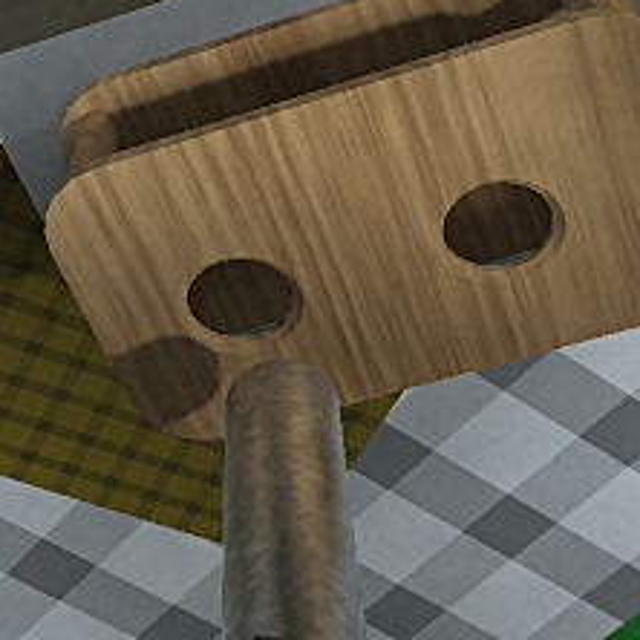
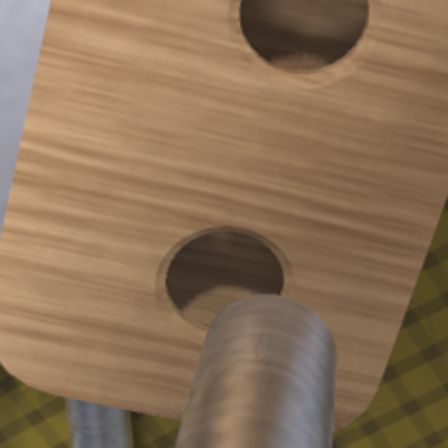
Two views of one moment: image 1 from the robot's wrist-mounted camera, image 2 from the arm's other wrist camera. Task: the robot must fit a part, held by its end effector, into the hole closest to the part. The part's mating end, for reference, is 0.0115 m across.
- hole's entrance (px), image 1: [240, 306]
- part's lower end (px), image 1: [281, 407]
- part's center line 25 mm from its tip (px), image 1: [291, 598]
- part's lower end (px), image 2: [270, 354]
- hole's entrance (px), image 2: [225, 288]
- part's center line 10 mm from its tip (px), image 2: [257, 430]
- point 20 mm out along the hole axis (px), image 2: [227, 436]
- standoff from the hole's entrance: 13 mm
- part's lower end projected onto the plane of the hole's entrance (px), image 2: [263, 269]
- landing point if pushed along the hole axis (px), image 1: [275, 319]

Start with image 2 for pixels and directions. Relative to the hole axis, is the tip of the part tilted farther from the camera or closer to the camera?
farther

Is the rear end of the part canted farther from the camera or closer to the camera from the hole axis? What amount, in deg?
closer, 5°

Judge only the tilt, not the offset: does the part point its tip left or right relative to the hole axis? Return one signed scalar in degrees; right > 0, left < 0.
+8

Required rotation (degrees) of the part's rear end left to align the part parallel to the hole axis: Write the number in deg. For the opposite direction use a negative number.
-8

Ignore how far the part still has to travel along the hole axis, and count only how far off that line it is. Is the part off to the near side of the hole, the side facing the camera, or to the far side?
near

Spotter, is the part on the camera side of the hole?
Yes

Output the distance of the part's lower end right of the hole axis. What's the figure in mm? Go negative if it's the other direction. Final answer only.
+4
